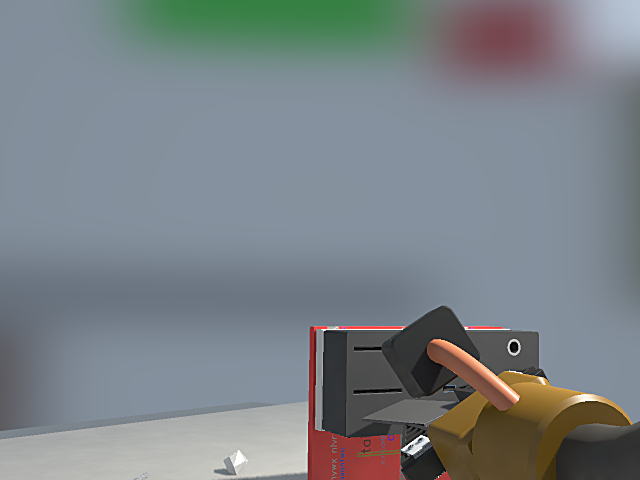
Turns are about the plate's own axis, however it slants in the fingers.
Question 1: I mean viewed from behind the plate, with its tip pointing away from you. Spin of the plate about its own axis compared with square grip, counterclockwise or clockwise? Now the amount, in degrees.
15 deg clockwise
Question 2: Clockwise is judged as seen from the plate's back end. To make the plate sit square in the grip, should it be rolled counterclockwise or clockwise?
Counterclockwise
